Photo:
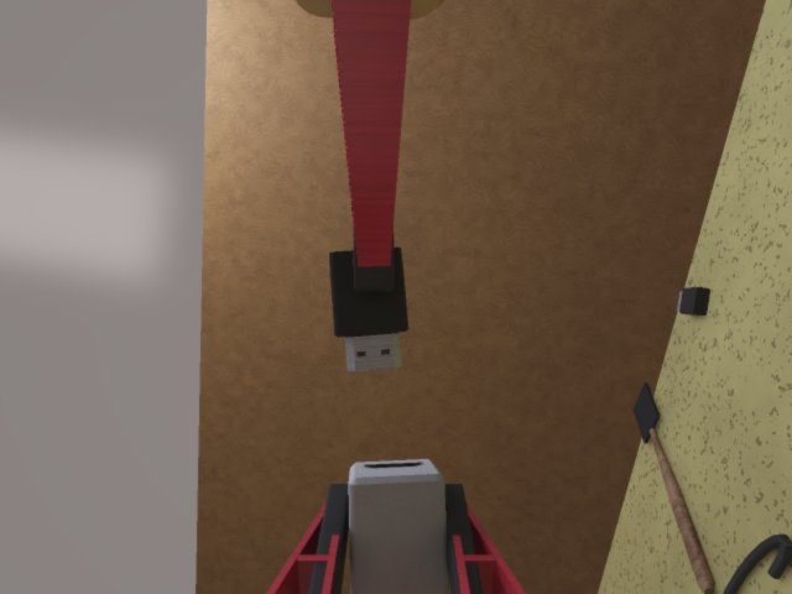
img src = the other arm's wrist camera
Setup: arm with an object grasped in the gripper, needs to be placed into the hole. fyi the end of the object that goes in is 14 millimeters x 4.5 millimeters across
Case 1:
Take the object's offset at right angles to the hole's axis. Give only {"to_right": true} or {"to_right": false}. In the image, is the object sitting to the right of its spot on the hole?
{"to_right": false}
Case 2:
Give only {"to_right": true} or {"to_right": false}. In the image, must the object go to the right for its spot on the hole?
{"to_right": true}
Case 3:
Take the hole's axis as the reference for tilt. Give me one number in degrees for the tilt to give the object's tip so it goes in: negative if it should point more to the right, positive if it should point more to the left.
+3°
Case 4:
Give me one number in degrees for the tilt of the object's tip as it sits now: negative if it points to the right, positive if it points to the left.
-3°
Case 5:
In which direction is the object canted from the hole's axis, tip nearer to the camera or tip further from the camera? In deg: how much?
Further, 4 degrees
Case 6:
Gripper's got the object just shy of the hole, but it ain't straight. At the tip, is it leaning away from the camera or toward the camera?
Away
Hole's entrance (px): (393, 465)
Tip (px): (374, 369)
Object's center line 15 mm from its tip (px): (369, 311)
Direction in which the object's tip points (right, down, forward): [0.08, 0.99, -0.07]
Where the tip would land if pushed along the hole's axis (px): (377, 466)
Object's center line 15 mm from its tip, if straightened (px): (373, 311)
